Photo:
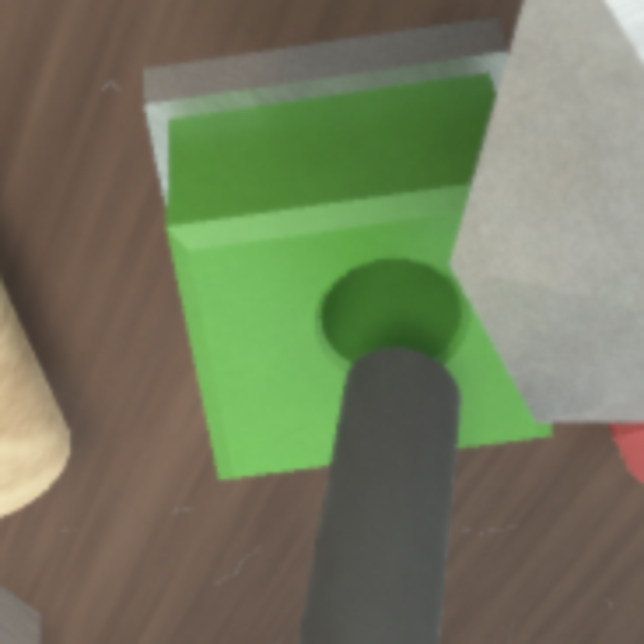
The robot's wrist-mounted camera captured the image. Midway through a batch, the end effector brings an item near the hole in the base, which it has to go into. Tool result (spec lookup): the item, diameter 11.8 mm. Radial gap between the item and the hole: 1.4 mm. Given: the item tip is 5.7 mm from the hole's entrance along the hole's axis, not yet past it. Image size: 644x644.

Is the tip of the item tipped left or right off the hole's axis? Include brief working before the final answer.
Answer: Tip at (402, 393)
20 mm back along its center line: (379, 560)
If it were straight, that would be at (431, 554)
The difference has a component of 52.2 px left
At about 11.24 px/mm, that's 52.2 / 11.24 = 4.6 mm
Its rear end leans asin(4.6 / 20) = 13° that way, so its tip points right
=> Right
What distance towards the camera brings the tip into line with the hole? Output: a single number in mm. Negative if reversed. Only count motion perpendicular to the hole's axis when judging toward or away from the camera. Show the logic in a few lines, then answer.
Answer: Tip at (402, 393), hole at (392, 321)
Gap along the axis ≈ 5.7 mm
Pushed straight in, it lands at (395, 354)
Its miss has a component of 33.0 px farther from the camera
Scale that way ≈ 7.76 px/mm
Offset = 33.0 / 7.76 = 4.3 mm
=> 4.3
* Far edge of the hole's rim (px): (402, 376)
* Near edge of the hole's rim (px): (381, 264)
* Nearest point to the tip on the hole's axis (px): (399, 359)
